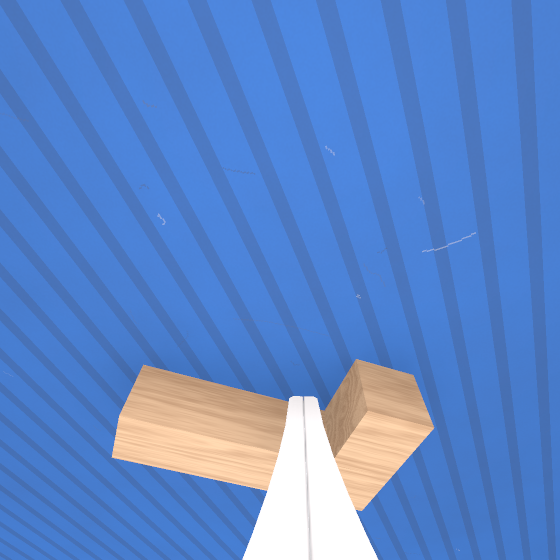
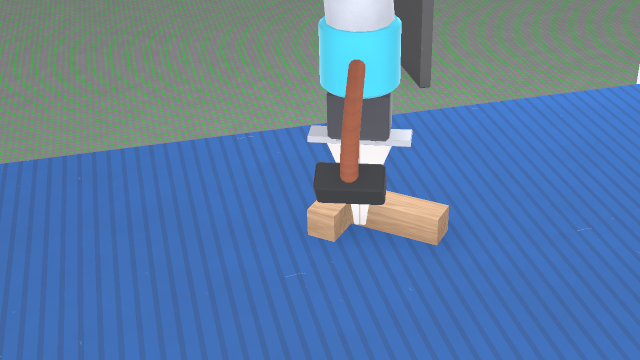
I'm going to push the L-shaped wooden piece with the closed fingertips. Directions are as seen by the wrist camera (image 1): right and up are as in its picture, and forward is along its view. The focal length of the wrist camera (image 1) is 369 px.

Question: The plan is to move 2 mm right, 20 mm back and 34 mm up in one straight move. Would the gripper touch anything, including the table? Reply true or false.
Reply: false

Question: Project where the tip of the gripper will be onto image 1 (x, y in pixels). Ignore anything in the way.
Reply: [312, 322]

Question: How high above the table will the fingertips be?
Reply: 20 mm
